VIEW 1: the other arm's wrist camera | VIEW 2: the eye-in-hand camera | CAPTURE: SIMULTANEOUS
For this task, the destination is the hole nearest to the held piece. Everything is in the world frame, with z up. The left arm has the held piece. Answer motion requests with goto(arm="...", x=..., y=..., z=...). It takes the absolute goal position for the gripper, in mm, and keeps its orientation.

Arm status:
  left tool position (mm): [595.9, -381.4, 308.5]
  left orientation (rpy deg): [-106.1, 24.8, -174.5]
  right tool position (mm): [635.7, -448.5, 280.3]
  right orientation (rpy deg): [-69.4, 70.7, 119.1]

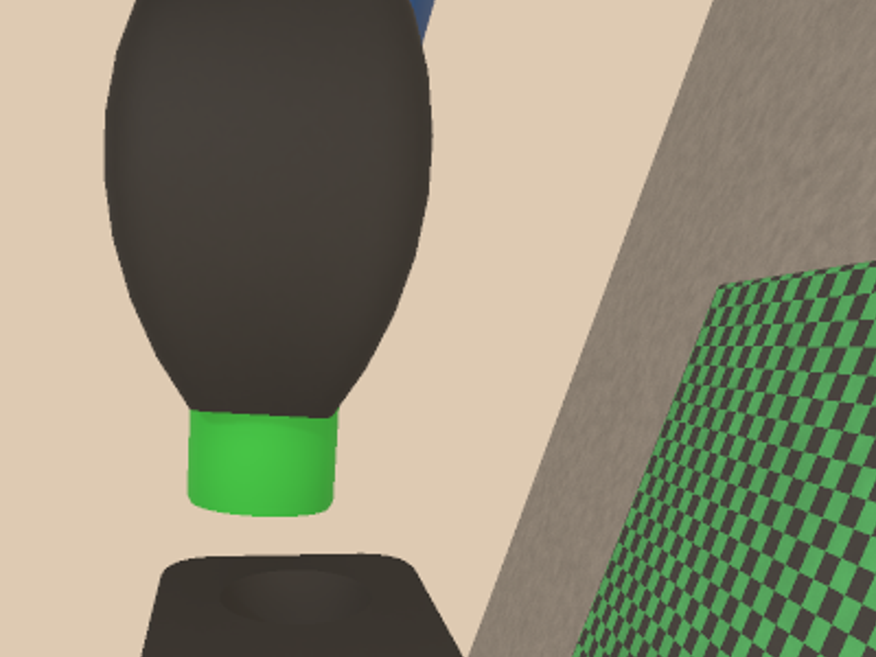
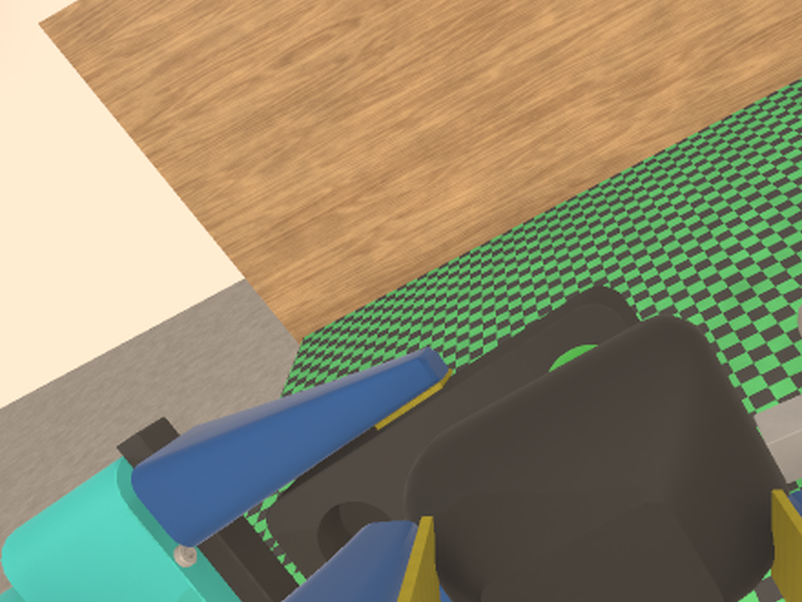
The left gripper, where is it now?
[595.9, -381.4, 308.5]
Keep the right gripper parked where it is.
goto(arm="right", x=635.7, y=-448.5, z=280.3)
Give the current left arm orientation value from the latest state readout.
[-106.1, 24.8, -174.5]
